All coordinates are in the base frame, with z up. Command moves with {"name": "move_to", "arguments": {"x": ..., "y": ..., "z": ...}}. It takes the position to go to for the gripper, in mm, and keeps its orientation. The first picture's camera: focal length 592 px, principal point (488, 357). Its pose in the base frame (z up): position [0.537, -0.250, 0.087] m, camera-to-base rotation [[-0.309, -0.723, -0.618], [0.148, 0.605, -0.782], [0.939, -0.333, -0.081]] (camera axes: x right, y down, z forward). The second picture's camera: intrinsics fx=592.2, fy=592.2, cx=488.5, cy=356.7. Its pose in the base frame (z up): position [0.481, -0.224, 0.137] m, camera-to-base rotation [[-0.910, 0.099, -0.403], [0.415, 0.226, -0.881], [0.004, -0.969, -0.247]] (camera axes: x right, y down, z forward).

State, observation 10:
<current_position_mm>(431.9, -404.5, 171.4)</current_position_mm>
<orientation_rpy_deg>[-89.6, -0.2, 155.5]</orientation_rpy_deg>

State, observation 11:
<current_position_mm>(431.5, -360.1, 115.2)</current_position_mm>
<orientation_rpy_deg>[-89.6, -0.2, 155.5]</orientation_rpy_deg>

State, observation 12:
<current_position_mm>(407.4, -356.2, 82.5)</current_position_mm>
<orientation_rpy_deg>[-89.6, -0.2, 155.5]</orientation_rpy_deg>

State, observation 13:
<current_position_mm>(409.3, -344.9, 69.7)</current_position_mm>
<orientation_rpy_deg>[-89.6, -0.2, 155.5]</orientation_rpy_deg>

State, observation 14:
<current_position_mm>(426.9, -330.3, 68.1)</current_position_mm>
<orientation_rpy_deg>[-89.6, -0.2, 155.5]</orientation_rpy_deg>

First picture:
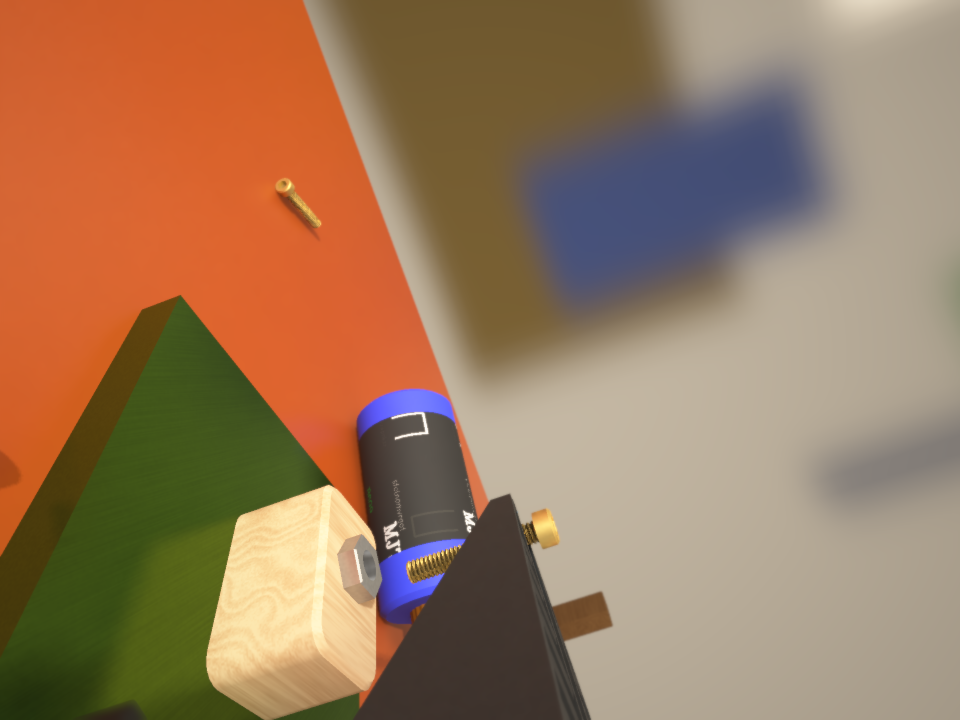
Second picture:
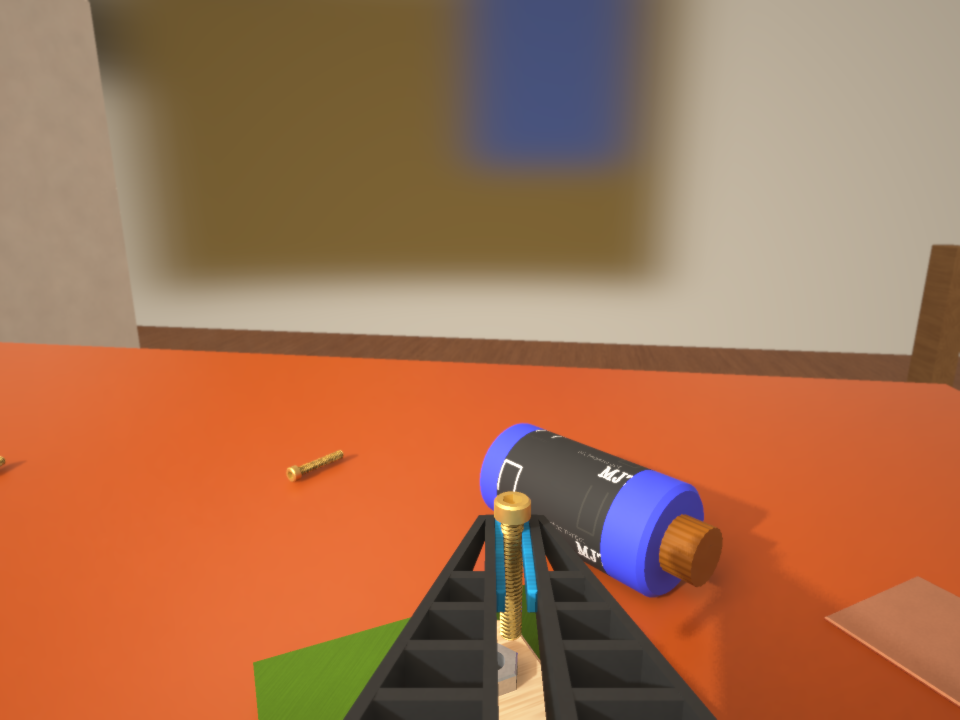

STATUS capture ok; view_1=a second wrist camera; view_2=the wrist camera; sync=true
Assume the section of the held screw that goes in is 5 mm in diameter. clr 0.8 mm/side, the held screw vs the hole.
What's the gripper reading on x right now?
426.9
